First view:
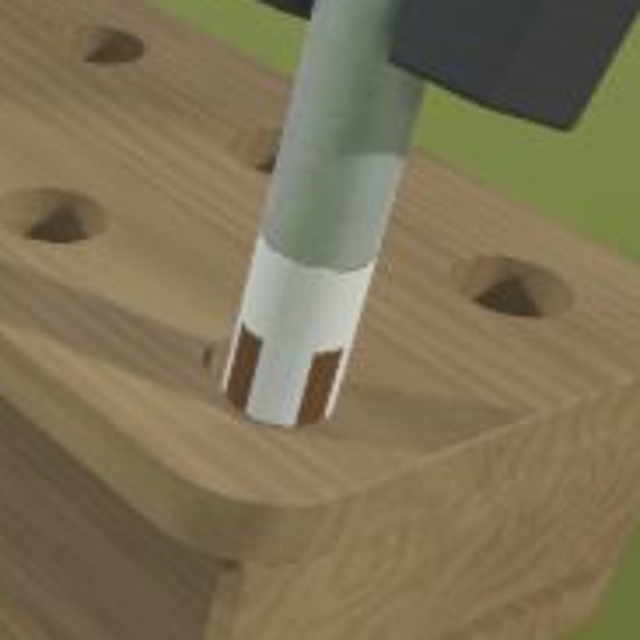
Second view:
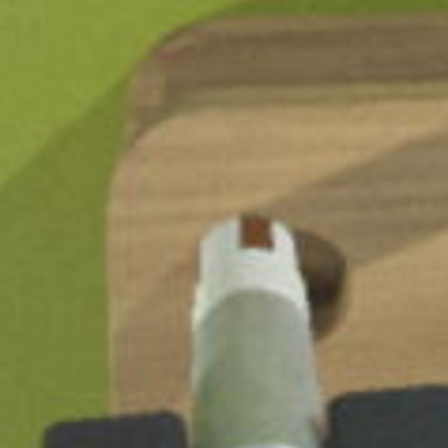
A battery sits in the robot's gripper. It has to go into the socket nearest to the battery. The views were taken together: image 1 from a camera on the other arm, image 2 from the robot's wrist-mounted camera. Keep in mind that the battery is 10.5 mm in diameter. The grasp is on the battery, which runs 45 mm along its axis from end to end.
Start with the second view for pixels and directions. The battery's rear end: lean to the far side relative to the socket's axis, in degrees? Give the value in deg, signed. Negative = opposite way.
0

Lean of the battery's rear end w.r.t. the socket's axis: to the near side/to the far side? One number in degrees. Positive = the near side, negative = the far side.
0

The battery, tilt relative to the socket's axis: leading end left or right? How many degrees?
0 deg

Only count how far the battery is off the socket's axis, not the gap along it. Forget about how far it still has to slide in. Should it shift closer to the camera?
No

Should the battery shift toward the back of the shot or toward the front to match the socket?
Toward the back
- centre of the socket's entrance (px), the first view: (270, 369)
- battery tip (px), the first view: (277, 397)
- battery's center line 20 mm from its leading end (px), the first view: (325, 213)
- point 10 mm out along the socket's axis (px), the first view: (292, 282)
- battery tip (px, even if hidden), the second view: (248, 263)
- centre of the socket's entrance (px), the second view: (289, 290)
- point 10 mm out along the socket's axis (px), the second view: (295, 335)
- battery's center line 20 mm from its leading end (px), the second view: (253, 357)
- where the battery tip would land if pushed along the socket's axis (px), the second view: (248, 263)
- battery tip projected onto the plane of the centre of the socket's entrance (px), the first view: (276, 399)
